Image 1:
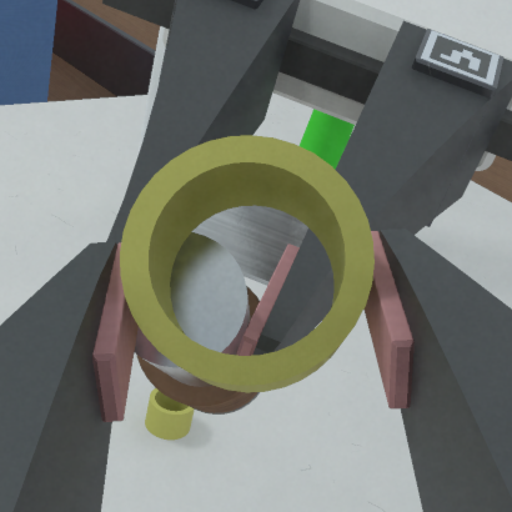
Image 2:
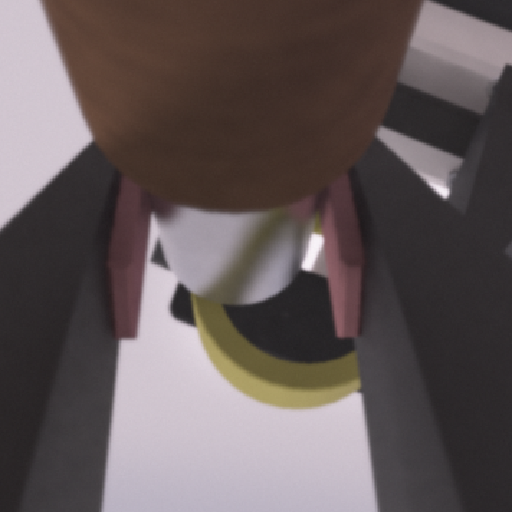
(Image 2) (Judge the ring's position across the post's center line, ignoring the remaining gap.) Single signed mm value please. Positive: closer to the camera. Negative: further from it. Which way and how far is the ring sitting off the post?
4

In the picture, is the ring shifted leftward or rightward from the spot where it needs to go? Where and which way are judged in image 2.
It's shifted rightward.

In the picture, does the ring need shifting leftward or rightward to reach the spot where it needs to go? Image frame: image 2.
It needs shifting leftward.

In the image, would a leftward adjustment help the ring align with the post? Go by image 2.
Yes
